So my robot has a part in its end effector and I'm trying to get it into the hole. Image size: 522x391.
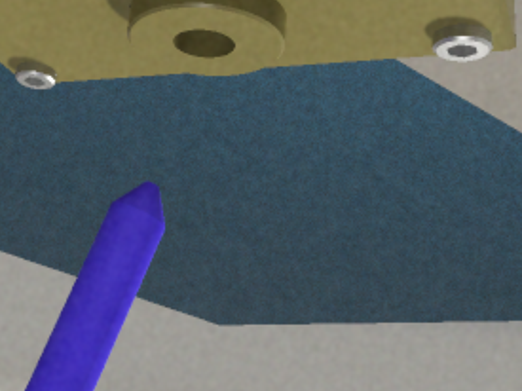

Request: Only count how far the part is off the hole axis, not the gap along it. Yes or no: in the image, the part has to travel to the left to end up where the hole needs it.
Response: No

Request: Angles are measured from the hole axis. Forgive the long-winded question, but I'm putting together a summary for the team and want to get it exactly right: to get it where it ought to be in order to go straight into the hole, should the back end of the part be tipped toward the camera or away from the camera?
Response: Toward

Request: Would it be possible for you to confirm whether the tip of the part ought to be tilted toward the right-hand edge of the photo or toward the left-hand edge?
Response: It ought to be tilted toward the left-hand edge.
